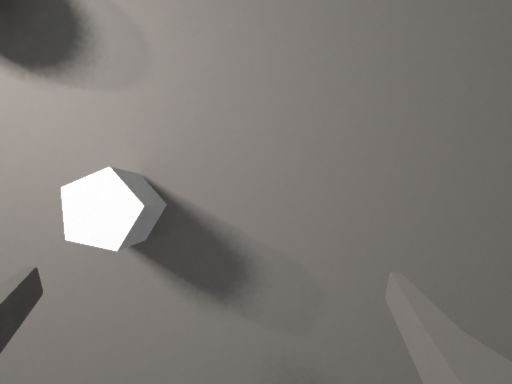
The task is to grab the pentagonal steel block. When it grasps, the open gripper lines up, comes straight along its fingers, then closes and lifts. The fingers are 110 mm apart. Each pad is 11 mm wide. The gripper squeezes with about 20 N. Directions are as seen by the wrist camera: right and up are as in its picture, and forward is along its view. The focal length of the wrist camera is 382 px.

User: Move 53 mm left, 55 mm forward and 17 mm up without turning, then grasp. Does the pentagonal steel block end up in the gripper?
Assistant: Yes
